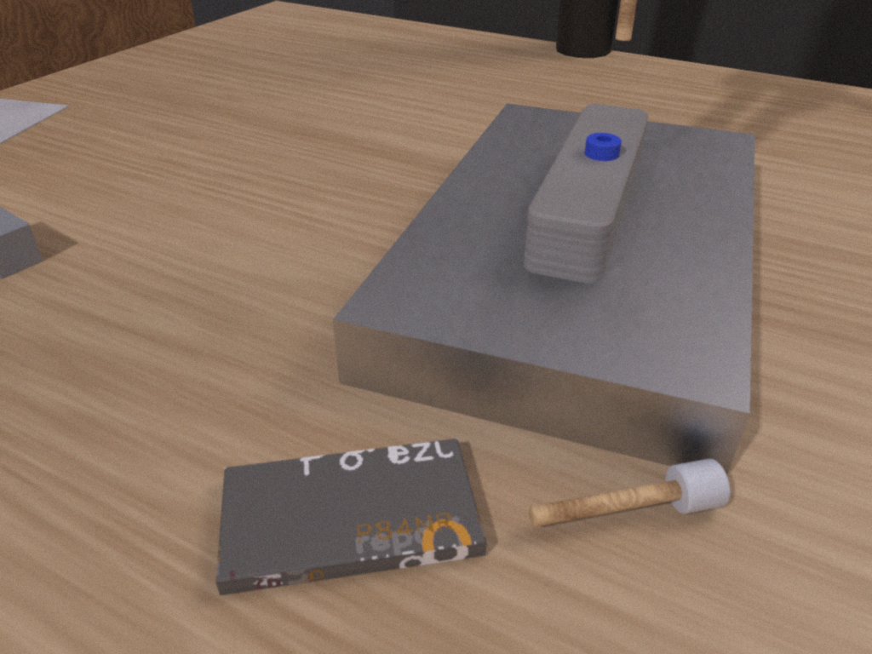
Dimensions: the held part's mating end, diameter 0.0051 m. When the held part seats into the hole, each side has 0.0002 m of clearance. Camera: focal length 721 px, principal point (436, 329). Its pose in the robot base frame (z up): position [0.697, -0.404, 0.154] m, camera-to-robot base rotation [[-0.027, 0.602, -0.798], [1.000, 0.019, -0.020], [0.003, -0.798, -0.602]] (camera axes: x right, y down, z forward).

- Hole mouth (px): (604, 138)
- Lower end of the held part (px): (623, 39)
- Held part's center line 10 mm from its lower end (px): (627, 7)
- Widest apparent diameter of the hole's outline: 16 px
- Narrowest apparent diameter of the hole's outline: 6 px
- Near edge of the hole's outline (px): (603, 141)
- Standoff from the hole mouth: 32.7 mm
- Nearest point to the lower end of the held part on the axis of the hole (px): (618, 44)
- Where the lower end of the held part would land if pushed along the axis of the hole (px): (608, 133)
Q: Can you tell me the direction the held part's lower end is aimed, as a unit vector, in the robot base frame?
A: [0.14, -0.02, -0.99]
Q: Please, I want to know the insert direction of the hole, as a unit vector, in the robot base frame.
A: [0.00, 0.00, -1.00]
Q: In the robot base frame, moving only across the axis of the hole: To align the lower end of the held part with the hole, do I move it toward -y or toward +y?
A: -y
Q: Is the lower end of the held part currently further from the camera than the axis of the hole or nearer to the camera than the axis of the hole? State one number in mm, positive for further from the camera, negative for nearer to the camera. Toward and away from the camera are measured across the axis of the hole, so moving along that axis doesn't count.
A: +5.7
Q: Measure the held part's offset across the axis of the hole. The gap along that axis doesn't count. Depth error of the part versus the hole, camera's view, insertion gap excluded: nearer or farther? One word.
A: farther
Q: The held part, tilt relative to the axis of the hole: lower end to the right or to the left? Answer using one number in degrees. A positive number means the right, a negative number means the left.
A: 0
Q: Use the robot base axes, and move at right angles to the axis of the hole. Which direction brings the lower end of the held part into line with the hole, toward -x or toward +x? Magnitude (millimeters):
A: 5.3 mm +x
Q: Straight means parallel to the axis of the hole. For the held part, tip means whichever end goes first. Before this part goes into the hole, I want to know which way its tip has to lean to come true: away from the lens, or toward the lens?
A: Away from the lens
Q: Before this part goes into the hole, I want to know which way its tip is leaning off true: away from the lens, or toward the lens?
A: Toward the lens
